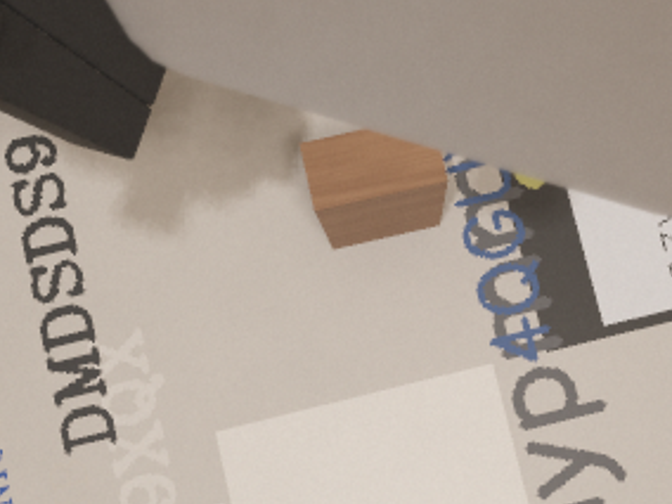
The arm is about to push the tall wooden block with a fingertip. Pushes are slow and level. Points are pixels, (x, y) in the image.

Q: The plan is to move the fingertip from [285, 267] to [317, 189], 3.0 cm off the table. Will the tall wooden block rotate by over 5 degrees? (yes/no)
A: yes

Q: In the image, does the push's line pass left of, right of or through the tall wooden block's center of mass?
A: Left of it

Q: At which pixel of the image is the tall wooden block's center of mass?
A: [377, 189]

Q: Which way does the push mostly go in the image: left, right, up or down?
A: up
